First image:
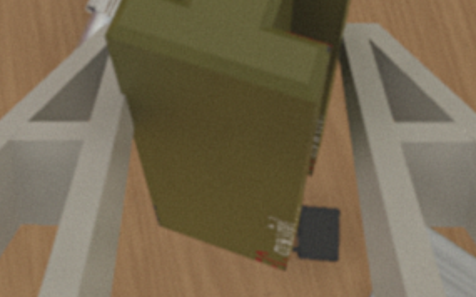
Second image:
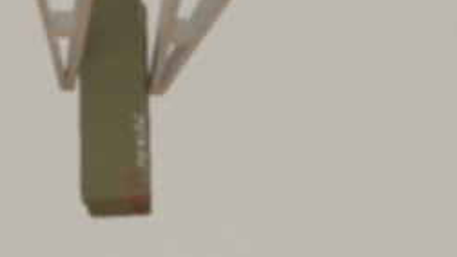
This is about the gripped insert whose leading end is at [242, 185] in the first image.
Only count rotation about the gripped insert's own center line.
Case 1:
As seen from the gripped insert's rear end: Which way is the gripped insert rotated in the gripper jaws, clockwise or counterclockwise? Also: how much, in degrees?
18 degrees clockwise
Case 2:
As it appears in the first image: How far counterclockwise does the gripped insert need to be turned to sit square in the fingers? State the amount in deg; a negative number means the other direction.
18
